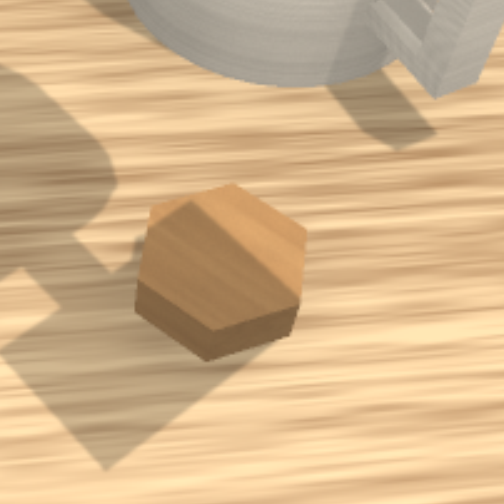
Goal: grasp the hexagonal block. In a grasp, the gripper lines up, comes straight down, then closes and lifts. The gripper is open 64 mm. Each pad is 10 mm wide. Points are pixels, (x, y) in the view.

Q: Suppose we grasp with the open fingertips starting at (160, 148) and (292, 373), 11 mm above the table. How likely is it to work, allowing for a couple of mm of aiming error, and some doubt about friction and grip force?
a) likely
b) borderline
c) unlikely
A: b
